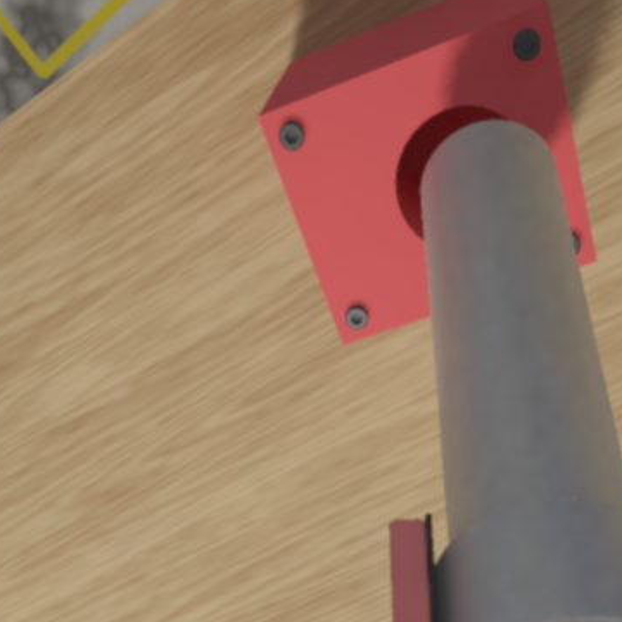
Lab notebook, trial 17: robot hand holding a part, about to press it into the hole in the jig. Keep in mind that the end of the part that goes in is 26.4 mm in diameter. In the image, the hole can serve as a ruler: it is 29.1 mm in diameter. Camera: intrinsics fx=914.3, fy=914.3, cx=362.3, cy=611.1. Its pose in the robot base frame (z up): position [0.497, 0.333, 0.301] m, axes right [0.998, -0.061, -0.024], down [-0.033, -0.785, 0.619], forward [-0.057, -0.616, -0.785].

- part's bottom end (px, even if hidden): x=487, y=182
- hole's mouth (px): x=463, y=182
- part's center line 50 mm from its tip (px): x=513, y=354
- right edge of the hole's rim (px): x=531, y=182
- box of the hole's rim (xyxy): [395, 105, 531, 252]
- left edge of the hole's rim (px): x=395, y=181
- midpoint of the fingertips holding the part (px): x=540, y=543
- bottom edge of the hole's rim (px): x=458, y=252
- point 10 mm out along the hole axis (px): x=466, y=194
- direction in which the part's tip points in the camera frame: [-0.01, -0.83, 0.56]
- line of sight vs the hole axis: 13.7°
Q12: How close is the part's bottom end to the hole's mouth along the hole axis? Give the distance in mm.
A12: Can't tell exactly from nearly end-on: roughly 6 to 29 mm. A look from the side would help.
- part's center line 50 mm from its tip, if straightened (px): x=514, y=264
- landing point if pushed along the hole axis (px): x=481, y=162
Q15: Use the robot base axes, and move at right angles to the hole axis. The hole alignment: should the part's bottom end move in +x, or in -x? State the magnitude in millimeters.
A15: -x, 3.7 mm
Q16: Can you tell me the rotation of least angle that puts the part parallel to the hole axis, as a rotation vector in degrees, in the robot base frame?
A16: [-18, -1, 0]
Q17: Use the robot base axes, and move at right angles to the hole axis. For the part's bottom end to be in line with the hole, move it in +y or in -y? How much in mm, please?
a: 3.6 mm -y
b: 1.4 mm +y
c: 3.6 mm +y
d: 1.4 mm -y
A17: a
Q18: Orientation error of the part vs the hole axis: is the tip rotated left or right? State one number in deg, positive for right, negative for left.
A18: -1.9
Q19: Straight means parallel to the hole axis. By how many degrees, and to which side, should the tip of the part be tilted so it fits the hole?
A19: 1.9° to the right
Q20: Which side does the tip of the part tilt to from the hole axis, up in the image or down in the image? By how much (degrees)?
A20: up, 17.9°
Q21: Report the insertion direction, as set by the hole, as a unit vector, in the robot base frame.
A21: [0.00, 0.00, -1.00]
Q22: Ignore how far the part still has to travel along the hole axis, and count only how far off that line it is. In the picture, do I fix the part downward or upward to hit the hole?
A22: Fix it downward in the picture.
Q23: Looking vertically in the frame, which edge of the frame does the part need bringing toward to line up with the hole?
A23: The bottom edge
